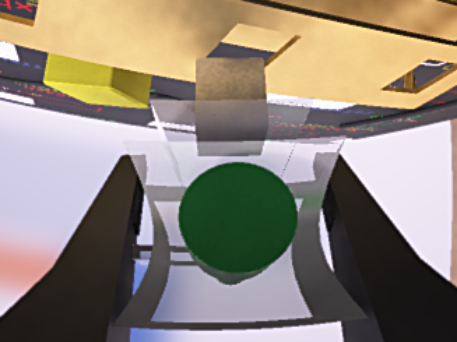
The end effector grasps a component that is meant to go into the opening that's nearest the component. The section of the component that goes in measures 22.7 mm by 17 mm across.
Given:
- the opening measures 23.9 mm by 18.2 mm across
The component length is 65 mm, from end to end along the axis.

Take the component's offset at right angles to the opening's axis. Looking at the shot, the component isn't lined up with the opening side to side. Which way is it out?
Left
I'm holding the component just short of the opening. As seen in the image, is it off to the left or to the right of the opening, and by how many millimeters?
To the left, 5.7 mm
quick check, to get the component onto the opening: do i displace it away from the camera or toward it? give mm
toward the camera, 5.3 mm
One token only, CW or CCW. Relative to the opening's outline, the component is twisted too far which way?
CCW
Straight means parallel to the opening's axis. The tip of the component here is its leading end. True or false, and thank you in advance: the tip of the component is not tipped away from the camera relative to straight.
False
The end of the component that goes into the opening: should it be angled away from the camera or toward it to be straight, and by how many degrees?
Toward the camera, 3°
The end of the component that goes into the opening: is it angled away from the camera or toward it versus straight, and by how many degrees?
Away from the camera, 3°
